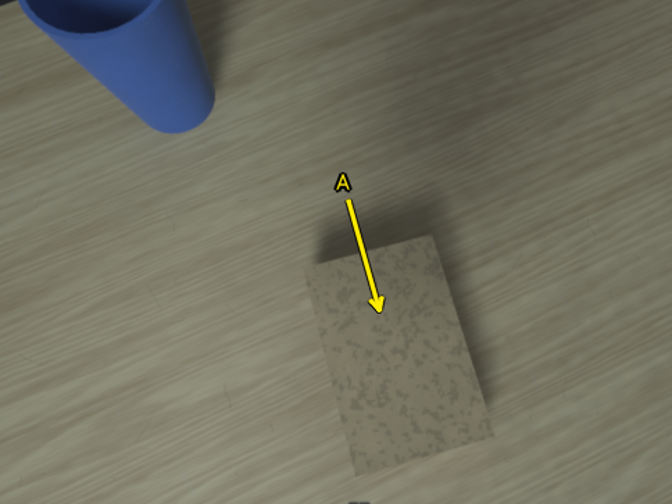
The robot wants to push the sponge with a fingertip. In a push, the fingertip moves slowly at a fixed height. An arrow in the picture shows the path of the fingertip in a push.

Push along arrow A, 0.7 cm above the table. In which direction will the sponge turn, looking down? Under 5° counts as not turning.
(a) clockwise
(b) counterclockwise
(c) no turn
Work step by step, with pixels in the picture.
The push goes from (348, 201) to (379, 310).
In the picture, it goes mostly down.
The center of mass is at (395, 353).
The push's line passes through the center of mass.
Pushing down, through the center of mass, slides it with almost no turn.
Answer: c
